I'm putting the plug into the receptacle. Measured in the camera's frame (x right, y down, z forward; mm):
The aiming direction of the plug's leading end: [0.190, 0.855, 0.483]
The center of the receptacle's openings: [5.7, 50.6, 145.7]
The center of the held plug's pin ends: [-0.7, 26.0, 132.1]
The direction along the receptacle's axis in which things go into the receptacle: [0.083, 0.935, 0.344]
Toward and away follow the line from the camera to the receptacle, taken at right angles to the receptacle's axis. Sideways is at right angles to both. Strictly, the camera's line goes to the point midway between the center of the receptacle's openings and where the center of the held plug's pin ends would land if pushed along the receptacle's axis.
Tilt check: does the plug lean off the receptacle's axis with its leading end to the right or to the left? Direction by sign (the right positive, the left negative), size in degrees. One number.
6.6
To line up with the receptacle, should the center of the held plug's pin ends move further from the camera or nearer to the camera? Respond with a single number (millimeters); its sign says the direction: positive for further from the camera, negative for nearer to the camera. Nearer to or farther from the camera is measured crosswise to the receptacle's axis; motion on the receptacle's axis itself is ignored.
4.1
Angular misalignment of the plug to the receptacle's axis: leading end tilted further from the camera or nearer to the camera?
further
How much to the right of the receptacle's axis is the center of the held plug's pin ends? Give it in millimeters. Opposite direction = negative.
-4.3
